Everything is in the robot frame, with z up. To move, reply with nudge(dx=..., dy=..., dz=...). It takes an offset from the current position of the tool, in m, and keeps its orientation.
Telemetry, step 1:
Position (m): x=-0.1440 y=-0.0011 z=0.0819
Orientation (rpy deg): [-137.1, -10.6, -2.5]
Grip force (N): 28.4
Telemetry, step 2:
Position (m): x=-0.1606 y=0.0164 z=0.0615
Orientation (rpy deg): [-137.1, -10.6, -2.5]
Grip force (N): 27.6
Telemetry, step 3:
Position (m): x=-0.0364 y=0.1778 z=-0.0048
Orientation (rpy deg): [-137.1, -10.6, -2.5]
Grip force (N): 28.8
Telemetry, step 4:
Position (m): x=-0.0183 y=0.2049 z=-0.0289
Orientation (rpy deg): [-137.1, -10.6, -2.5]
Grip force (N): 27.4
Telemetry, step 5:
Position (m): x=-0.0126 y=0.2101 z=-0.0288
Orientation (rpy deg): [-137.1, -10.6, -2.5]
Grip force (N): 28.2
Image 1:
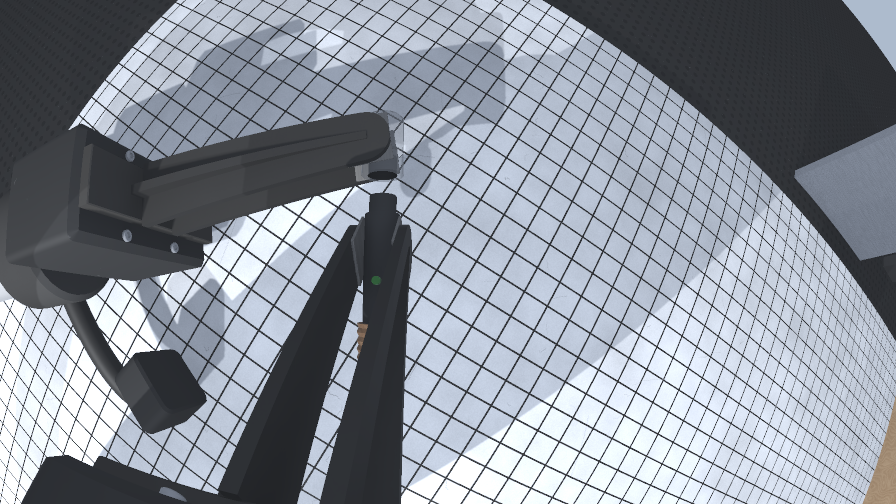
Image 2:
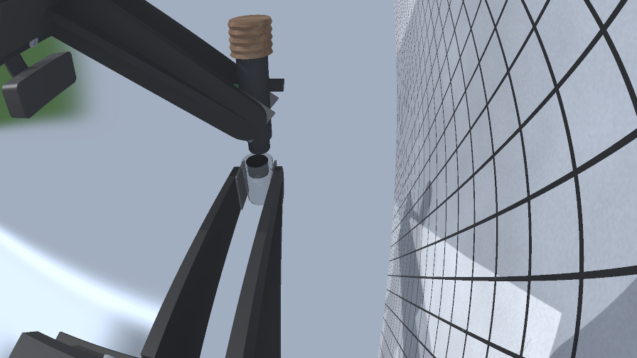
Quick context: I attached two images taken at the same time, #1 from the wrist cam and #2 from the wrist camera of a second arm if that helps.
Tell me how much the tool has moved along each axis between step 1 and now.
x=0.1314 y=0.2112 z=-0.1107

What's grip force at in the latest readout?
28.2 N
